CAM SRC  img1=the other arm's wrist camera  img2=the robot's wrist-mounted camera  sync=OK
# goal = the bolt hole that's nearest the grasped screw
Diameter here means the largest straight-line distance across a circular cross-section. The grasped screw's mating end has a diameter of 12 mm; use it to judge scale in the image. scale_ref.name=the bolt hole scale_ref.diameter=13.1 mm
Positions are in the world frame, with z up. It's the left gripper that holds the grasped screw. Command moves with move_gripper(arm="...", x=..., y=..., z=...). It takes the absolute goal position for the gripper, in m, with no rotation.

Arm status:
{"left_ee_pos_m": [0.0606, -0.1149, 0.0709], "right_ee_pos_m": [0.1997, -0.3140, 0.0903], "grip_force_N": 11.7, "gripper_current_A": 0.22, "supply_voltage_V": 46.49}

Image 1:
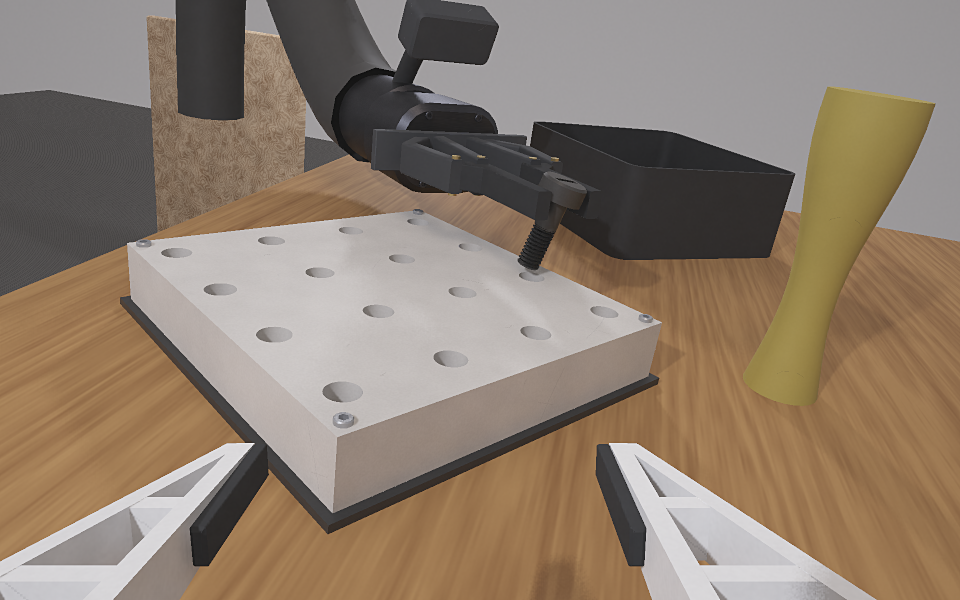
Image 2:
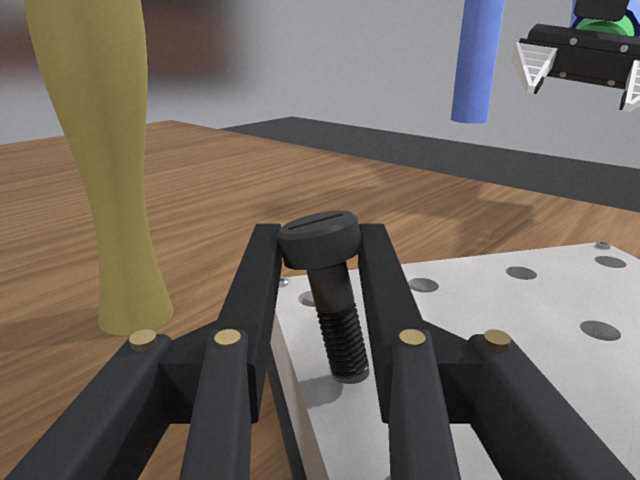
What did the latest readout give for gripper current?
0.22 A

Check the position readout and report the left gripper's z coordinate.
0.0709
